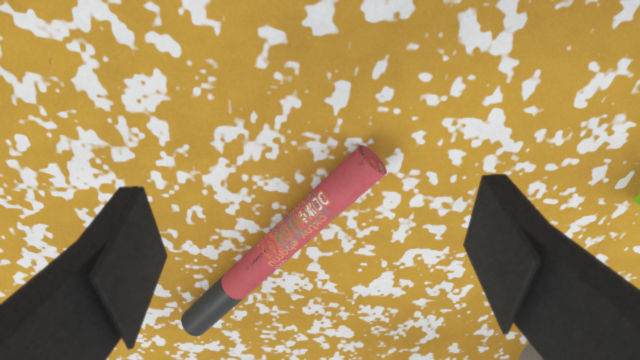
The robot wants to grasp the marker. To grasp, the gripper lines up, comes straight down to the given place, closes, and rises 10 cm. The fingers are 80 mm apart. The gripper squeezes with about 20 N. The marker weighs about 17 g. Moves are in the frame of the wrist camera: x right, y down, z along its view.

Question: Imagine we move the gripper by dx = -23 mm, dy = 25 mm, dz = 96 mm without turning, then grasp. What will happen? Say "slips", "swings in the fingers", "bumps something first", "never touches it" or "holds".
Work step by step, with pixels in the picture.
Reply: Open fingertips: [190, 252] and [352, 246]
Their height above the table: 4 mm
Way in: clear.
The fingers overlap it by 13 mm from their tips.
Width at the pads: 40 mm
Once gripped, the pads press on it head-on.
Weight: about 17 g
Center of mass: [269, 253], 2 mm horizontally from the middle of where it's gripped
The pads can hold that.
Answer: holds
